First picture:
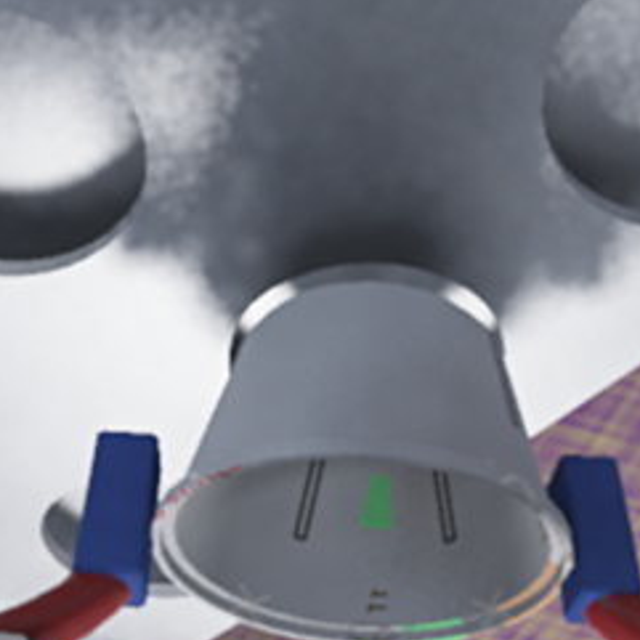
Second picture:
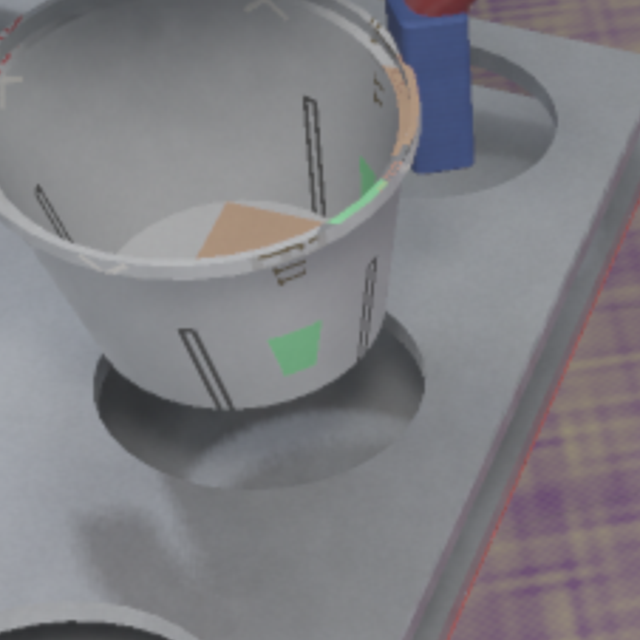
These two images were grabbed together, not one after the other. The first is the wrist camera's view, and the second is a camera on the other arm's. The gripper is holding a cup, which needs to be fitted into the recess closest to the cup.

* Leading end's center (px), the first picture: [372, 373]
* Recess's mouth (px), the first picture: [367, 369]
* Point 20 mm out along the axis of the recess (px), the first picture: [370, 475]
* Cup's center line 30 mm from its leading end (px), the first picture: [360, 564]
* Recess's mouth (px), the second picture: [262, 377]
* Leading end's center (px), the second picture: [240, 300]
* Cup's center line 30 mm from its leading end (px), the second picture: [192, 110]
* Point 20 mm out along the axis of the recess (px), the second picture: [240, 250]
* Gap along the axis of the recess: 7.2 mm
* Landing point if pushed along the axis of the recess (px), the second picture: [248, 344]
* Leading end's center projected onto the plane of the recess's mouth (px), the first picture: [371, 336]
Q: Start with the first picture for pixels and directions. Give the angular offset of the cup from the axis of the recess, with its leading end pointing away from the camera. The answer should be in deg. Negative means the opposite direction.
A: -5
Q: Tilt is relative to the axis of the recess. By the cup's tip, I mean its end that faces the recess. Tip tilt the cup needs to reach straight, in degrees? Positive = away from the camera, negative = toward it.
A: +5°
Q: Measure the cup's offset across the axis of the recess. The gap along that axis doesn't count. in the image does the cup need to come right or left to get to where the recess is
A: left
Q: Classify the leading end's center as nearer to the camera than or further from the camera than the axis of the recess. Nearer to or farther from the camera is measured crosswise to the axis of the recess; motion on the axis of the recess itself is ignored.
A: Nearer
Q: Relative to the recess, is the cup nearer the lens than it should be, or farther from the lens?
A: Nearer
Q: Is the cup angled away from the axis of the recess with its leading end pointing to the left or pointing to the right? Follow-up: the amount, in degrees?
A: Right, 5°
